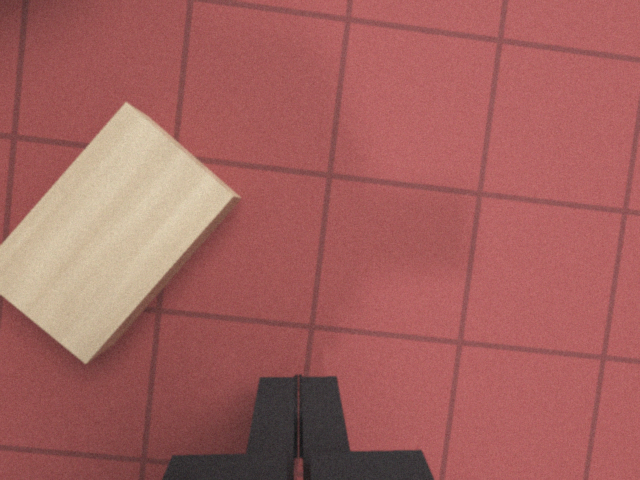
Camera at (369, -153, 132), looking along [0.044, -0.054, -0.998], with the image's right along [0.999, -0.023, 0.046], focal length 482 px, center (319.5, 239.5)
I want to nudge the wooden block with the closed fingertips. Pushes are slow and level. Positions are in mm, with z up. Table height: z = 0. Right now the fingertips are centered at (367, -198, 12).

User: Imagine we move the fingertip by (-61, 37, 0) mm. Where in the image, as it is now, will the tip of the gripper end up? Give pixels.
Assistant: (44, 254)

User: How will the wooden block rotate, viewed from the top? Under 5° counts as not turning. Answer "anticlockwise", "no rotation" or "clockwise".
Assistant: clockwise
